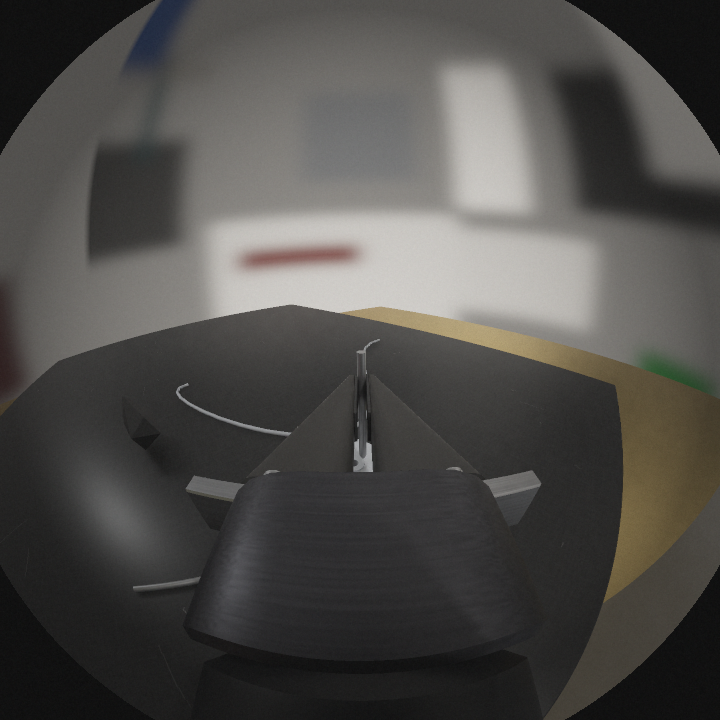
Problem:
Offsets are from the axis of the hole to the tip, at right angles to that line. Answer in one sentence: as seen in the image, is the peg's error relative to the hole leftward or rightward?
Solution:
Its error is rightward.

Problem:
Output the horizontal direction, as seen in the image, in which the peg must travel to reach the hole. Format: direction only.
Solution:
left

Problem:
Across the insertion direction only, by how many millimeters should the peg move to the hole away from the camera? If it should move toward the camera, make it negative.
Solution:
-3 mm
